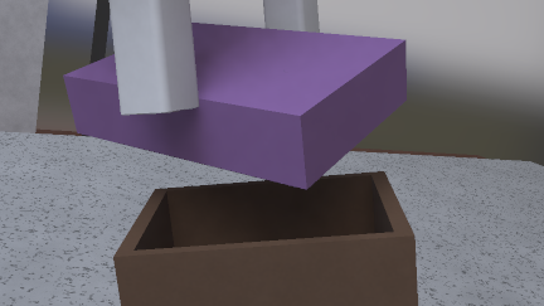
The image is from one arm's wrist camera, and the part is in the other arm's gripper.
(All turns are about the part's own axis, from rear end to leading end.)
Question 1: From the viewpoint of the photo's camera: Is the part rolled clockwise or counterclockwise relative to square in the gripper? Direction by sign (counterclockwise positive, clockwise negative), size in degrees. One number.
-6
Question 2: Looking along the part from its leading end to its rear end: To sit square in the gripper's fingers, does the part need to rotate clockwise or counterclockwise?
clockwise
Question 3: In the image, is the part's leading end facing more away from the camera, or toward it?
away
